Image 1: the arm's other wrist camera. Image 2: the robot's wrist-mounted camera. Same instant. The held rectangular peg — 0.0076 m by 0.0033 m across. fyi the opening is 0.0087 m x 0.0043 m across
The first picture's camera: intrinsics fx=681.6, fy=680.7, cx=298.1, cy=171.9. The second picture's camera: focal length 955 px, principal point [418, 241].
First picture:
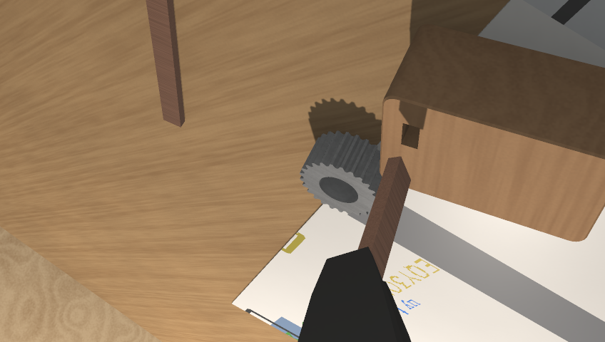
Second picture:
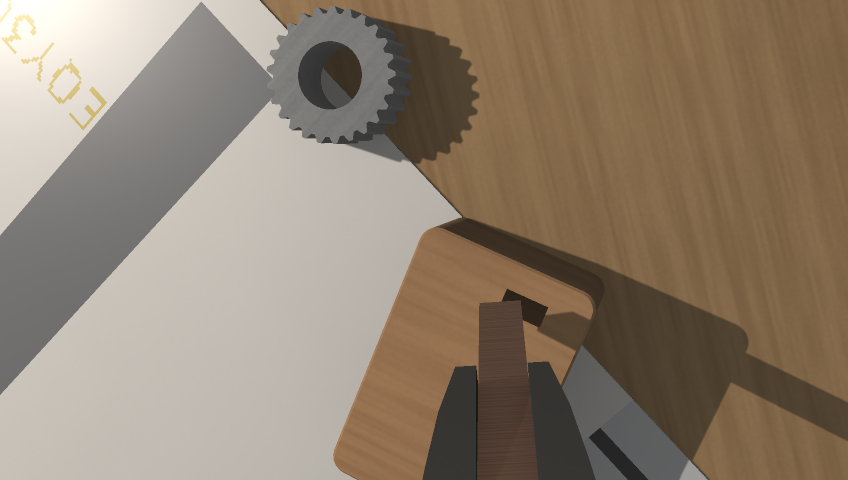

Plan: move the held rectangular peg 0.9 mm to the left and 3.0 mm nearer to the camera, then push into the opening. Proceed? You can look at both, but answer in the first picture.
Not yet. Tilt the held rectangular peg's tail end 4° to the left and 16° further from the camera, pivoting on its tip. Roll it 26° clockwise, as seen from its tail end. Then make that move, and slide it straight in.
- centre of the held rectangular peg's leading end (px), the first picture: [399, 169]
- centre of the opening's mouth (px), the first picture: [410, 136]
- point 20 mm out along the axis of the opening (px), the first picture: [381, 201]
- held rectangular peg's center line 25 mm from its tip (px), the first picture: [376, 242]
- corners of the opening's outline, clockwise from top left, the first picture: [402, 123], [420, 128], [417, 149], [401, 144]
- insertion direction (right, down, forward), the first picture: [0.41, -0.77, 0.48]
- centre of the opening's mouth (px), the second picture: [523, 308]
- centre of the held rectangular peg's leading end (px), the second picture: [500, 309]
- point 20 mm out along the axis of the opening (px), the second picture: [506, 328]
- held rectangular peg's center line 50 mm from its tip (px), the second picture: [506, 450]
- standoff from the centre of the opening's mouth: 8.0 mm
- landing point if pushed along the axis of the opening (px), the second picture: [507, 302]
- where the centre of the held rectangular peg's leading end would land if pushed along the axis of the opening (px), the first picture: [410, 144]

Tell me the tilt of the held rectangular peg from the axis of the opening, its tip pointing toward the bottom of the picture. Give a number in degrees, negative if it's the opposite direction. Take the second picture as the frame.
-12

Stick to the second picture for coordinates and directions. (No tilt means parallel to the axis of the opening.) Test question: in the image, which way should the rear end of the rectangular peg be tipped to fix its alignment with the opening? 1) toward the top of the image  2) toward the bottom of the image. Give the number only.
1

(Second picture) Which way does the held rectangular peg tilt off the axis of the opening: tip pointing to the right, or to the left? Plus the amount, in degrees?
left, 11°

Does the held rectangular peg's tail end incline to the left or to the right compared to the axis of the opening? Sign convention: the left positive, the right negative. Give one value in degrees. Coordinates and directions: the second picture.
-11
